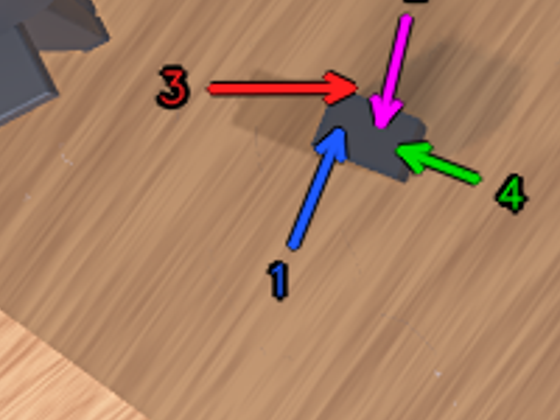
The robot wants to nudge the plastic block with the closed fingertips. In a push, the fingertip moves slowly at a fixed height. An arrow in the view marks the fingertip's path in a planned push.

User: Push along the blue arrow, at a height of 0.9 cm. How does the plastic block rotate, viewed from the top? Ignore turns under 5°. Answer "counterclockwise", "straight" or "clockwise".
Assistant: clockwise
